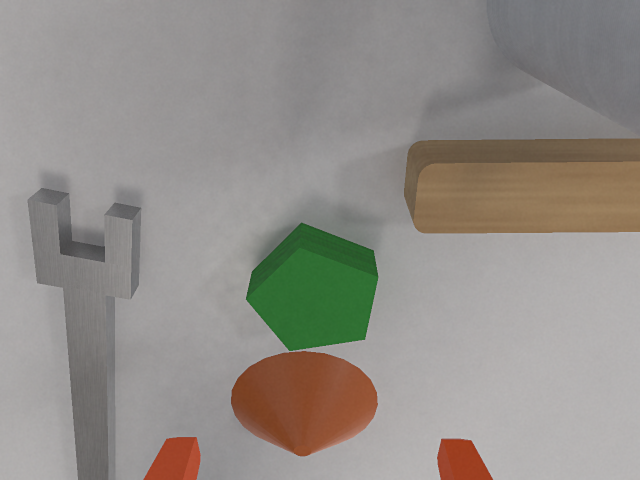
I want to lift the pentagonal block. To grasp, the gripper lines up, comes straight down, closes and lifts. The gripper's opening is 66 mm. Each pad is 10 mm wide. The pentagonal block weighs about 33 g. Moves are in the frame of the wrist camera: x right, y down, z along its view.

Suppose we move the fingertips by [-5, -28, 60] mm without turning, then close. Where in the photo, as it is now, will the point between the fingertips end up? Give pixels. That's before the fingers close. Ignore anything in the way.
[307, 311]

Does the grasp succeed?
No.

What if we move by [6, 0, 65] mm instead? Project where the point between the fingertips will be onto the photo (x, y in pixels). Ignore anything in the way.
[334, 376]

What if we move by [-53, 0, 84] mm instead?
[203, 363]

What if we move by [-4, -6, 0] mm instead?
[305, 424]
